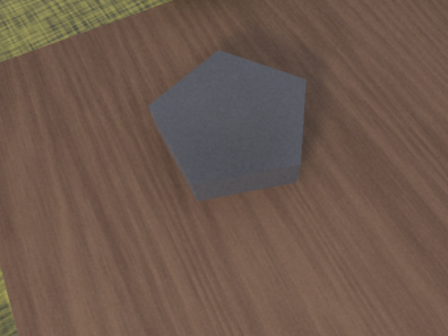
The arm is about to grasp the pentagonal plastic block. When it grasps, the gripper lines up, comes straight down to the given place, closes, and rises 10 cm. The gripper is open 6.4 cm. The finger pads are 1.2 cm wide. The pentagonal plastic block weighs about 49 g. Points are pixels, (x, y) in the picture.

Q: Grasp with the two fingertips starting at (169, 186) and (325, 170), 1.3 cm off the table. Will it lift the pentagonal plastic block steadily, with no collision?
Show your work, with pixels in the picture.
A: Way in: clear.
The fingers overlap it by 0.4 cm from their tips.
Width at the pads: 4.7 cm
Once gripped, the pads press on it about 20° from head-on.
Weight: about 49 g
Center of mass: (233, 124), 2.8 cm horizontally from the middle of where it's gripped
The pads can hold that.
Answer: Yes.
